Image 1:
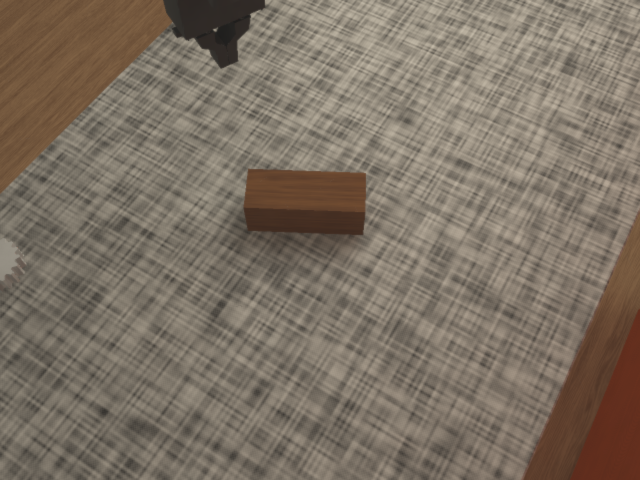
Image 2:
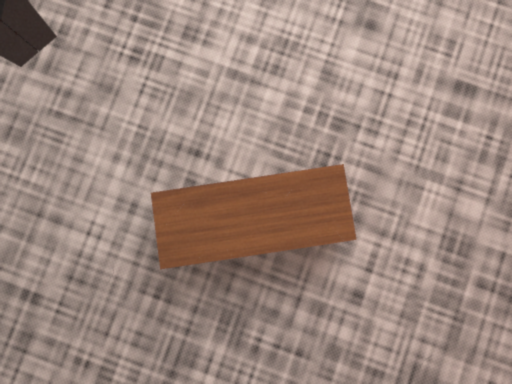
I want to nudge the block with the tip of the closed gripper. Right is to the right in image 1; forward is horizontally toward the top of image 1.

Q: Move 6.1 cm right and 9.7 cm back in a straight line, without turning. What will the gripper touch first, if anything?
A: Nothing
